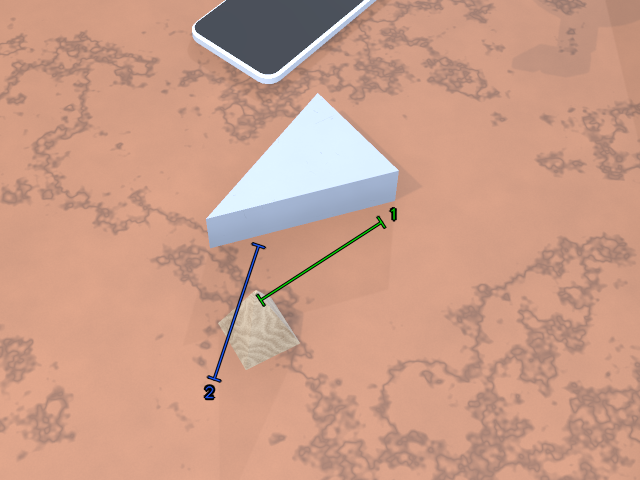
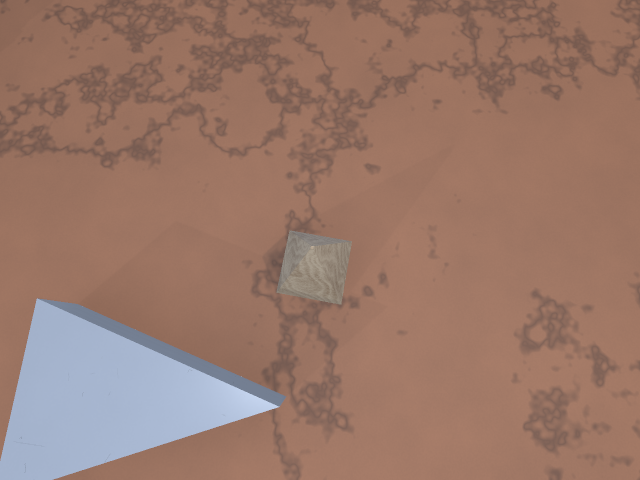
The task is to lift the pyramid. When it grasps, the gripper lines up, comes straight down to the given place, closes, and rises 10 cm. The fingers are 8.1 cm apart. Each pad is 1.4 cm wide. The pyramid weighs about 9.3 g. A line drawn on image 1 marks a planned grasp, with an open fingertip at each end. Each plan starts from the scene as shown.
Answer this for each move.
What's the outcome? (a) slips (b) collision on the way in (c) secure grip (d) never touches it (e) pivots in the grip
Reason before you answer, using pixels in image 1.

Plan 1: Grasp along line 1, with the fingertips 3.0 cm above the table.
Open fingertips: (260, 300) and (381, 222)
Way in: a finger hits the pyramid at (255, 293).
Answer: b

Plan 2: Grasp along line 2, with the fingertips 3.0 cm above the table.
Open fingertips: (214, 378) and (258, 245)
Way in: clear.
The fingers overlap it by 1.0 cm from their tips.
They meet a corner or a slope.
That's too steep for friction to hold.
Answer: a
